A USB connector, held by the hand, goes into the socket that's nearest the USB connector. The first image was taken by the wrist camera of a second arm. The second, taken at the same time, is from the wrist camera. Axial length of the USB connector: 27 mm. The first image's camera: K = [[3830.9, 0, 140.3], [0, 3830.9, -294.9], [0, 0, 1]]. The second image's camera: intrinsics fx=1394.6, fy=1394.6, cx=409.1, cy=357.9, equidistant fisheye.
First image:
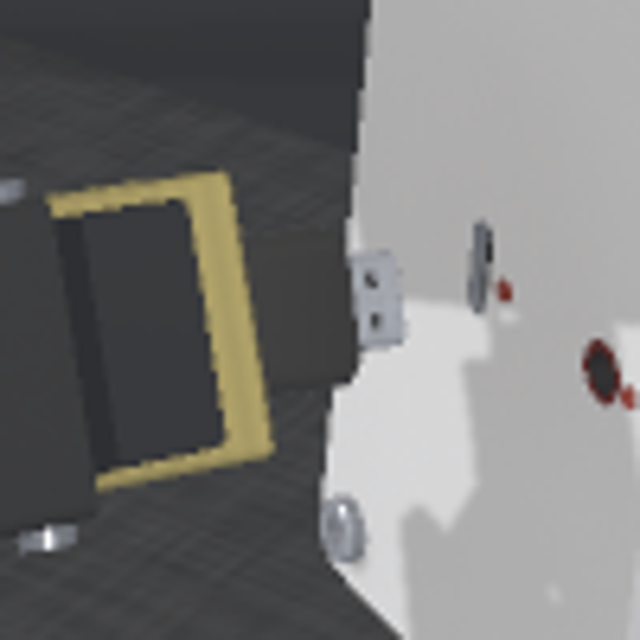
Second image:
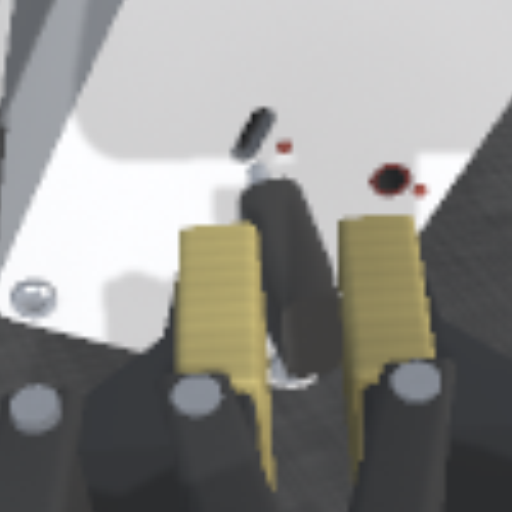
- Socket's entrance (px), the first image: (480, 268)
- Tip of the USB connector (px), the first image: (395, 297)
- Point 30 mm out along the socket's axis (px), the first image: (176, 319)
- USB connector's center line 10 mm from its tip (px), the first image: (302, 309)
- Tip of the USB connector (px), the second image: (258, 188)
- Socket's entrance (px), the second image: (253, 135)
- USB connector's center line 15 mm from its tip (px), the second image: (286, 266)
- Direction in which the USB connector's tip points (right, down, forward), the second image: [-0.29, -0.68, 0.67]
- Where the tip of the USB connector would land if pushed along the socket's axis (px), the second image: (252, 143)
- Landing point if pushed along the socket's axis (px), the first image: (481, 282)
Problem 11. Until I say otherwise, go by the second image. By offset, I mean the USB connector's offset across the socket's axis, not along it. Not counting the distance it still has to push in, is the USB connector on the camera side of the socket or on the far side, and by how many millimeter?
On the far side, 1.3 mm.
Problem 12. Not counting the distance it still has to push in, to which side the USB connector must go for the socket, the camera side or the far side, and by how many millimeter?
To the camera side, 1.3 mm.
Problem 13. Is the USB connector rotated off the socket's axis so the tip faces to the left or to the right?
Left
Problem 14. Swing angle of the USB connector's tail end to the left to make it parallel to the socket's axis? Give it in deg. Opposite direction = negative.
8
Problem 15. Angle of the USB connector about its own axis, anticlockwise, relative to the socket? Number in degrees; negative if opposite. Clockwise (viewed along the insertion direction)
28
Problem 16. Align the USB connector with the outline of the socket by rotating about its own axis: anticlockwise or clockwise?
Clockwise
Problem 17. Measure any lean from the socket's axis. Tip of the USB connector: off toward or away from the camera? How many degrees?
Away, 2°
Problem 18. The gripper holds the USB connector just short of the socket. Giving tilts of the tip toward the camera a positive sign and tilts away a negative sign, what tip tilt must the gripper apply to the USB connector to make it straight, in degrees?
+2°
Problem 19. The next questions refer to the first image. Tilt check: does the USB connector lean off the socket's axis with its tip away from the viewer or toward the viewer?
Away
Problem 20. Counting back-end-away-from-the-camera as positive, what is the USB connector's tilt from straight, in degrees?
-8 degrees
